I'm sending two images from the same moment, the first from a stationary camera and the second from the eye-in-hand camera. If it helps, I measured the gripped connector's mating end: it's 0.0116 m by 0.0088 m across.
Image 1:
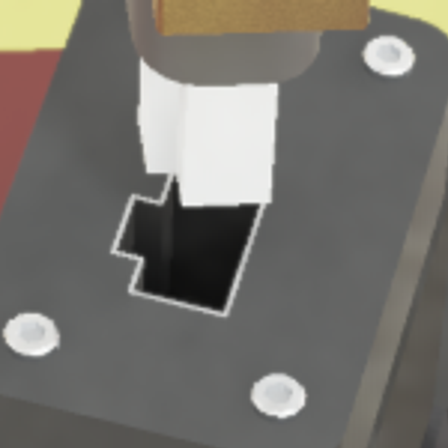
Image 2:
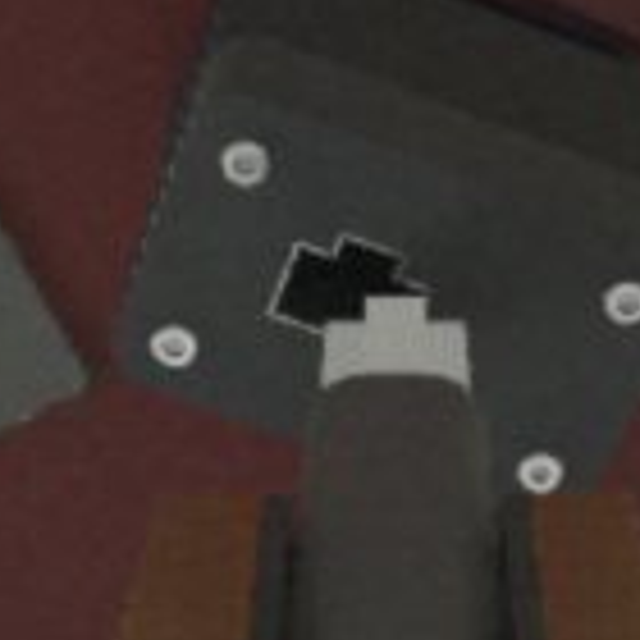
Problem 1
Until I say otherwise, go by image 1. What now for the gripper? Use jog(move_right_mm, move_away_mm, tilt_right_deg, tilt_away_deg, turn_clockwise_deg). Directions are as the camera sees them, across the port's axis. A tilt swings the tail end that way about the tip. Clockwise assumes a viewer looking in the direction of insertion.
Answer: jog(-1.0, -4.3, 0, 0, 22)
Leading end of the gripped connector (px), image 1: (216, 147)
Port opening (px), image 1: (198, 243)
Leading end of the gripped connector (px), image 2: (395, 354)
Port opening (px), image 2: (349, 301)
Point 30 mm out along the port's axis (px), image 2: (339, 487)
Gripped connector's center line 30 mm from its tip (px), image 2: (395, 560)
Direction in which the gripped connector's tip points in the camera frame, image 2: [0.02, -0.43, 0.90]
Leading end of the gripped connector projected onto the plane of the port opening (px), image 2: (395, 318)
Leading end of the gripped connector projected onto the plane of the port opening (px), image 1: (213, 201)

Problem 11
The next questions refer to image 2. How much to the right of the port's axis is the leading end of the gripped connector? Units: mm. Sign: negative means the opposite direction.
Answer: 4.1

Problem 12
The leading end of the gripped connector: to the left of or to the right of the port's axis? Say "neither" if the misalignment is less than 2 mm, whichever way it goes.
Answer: Right

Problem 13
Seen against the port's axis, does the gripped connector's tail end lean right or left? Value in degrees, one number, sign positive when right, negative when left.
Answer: 0

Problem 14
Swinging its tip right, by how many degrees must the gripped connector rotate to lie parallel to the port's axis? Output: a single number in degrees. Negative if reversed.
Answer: 0
